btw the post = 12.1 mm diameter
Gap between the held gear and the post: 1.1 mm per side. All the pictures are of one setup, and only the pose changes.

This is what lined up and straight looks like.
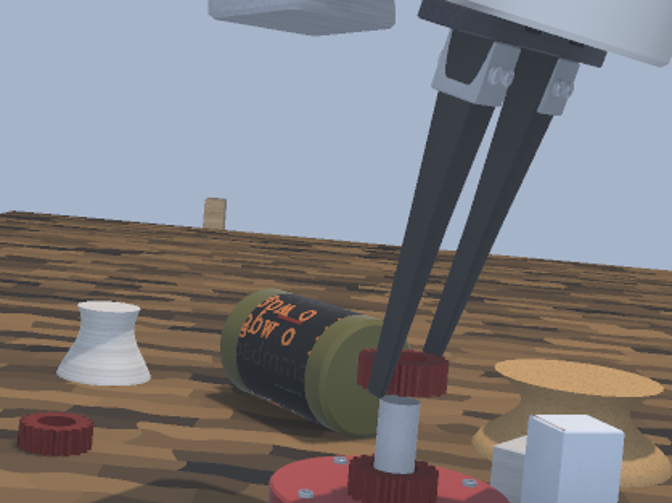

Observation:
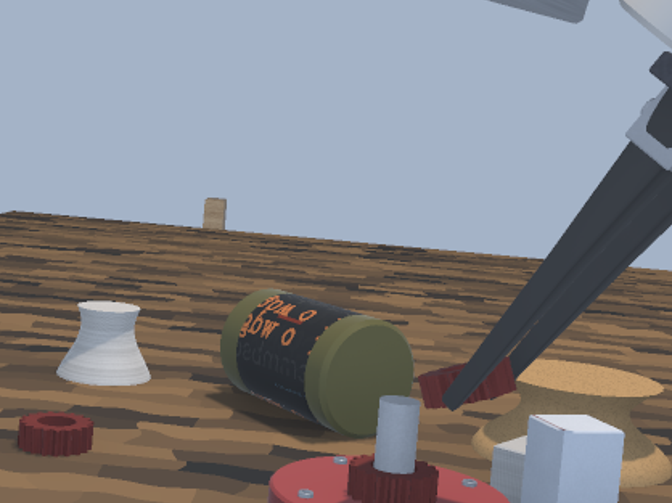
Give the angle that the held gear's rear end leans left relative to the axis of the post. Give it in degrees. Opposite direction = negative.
+19
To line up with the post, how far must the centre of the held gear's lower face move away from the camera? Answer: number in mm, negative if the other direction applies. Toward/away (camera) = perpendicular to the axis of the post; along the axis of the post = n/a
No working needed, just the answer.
+9.3
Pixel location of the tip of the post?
[400, 400]
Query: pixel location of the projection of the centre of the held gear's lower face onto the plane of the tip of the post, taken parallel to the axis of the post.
[469, 415]

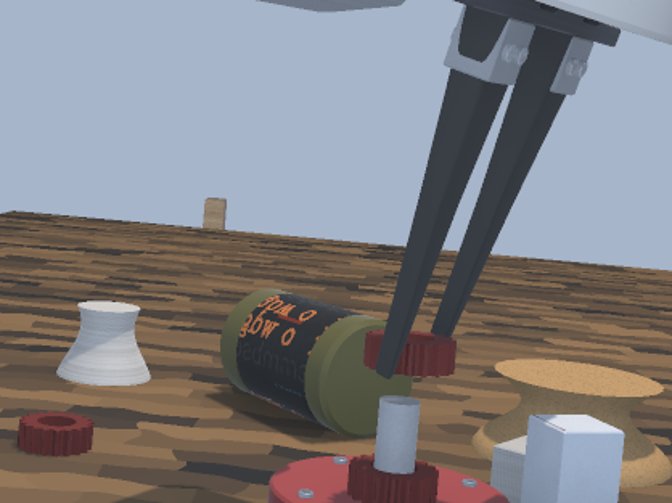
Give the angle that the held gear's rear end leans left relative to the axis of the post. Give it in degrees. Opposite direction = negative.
+1
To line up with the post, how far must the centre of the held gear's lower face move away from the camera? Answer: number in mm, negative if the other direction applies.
+3.1
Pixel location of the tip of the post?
[400, 400]
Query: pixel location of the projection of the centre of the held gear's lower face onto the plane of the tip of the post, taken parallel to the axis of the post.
[405, 403]

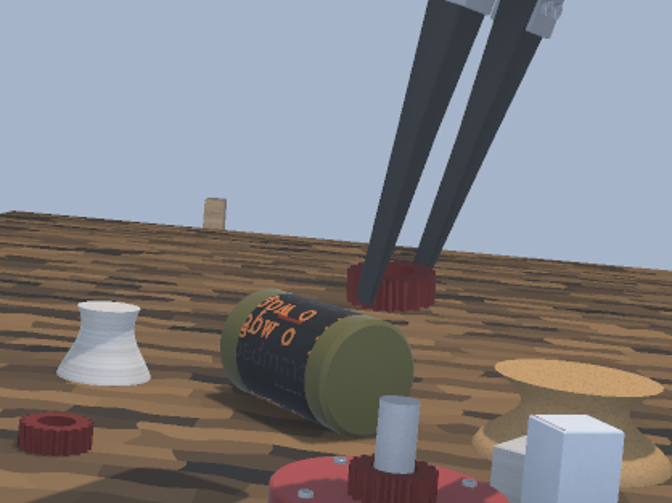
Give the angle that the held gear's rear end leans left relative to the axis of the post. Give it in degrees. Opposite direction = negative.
+4
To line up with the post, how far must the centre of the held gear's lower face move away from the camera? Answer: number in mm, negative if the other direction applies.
-6.9
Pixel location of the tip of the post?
[400, 400]
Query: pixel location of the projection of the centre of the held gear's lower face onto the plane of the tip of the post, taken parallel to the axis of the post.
[382, 393]
